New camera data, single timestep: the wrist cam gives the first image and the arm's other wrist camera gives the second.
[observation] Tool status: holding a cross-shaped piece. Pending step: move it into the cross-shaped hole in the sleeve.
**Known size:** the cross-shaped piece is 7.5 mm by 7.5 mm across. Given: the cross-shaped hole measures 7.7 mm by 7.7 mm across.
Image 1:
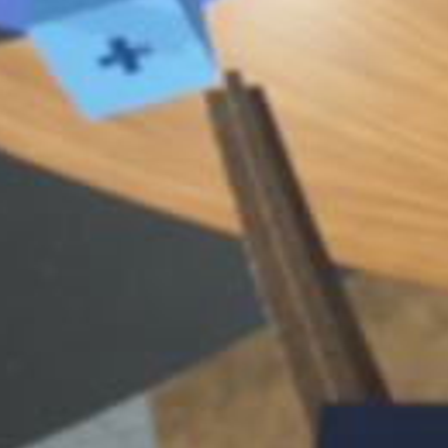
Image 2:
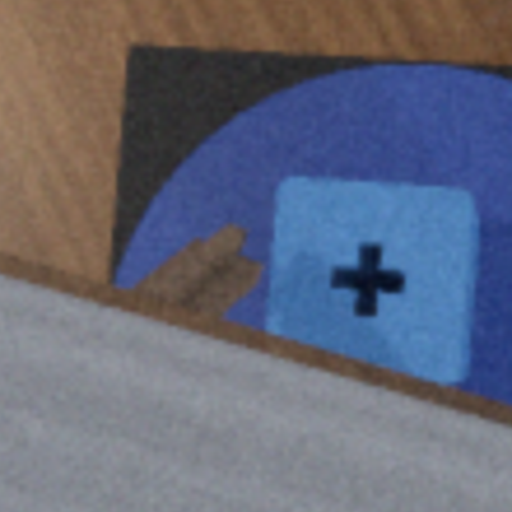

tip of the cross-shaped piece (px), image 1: (233, 93)
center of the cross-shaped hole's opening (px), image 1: (125, 57)
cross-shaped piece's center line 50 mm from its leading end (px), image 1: (331, 370)
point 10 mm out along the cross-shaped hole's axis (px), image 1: (132, 111)
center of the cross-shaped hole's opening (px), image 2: (367, 279)
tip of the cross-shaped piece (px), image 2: (226, 260)
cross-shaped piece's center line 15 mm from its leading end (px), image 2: (187, 294)
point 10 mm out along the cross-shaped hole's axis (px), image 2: (359, 275)
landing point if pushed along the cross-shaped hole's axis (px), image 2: (242, 265)
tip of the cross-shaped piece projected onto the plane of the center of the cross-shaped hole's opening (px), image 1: (218, 31)
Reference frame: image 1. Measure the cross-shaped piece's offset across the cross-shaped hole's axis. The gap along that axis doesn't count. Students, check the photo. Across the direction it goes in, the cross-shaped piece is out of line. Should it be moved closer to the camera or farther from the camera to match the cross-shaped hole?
Farther
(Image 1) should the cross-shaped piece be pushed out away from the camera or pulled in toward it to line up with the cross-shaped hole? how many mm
pushed out away from the camera, 3 mm
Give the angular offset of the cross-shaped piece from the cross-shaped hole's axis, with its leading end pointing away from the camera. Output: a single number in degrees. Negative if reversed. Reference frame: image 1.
17
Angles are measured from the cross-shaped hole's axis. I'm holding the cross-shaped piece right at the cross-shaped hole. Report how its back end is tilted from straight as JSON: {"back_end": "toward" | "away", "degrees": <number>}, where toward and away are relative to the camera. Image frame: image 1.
{"back_end": "toward", "degrees": 17}
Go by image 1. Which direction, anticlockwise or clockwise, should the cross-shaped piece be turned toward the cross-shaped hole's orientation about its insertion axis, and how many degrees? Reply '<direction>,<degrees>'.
anticlockwise,18
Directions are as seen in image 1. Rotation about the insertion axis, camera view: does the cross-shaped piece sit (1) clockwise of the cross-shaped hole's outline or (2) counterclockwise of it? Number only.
1
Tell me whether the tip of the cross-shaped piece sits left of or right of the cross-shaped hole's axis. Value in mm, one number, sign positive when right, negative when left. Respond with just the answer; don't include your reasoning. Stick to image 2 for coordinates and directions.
-13
